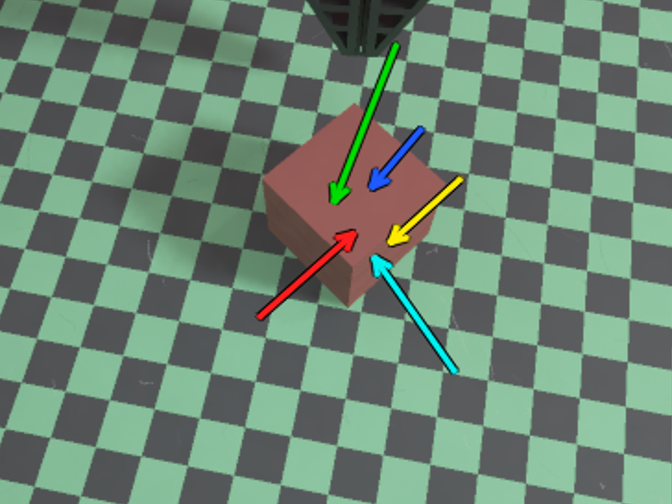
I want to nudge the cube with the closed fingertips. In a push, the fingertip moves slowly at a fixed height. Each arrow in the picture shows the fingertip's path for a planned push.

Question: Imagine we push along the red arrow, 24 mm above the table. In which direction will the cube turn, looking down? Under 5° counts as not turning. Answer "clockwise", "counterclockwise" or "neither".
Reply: counterclockwise
